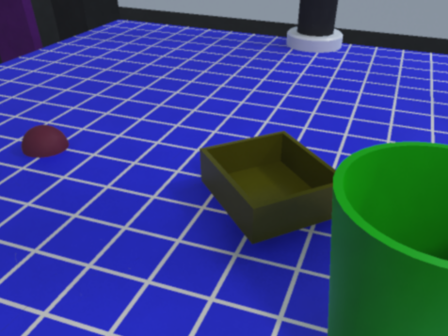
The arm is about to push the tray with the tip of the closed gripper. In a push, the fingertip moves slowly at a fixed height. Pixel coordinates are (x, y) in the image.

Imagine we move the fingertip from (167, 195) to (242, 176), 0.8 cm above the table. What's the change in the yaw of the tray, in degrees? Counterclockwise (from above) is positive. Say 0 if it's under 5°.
-23
